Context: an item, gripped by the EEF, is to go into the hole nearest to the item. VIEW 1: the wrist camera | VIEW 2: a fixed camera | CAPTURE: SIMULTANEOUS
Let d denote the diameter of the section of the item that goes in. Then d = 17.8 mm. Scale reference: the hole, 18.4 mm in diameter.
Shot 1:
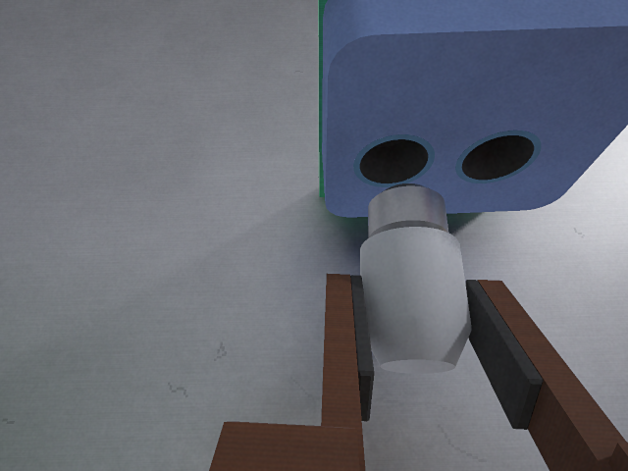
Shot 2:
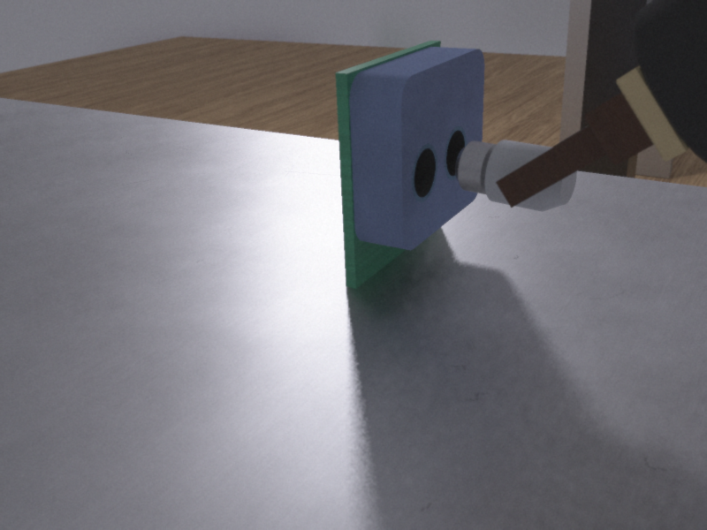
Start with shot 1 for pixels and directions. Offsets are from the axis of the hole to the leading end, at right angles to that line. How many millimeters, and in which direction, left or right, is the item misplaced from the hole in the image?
1.3 mm, right
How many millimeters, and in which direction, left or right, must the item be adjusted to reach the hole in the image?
1.3 mm, left
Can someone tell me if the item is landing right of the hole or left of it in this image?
It's landing right of it.
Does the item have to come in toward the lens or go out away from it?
out
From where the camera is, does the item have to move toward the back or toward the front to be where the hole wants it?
back
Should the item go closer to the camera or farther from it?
Farther
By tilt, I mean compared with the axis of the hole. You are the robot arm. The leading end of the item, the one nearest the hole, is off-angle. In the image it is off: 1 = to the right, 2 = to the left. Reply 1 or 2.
1
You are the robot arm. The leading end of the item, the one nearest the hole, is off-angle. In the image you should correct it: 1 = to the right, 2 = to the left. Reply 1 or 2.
2
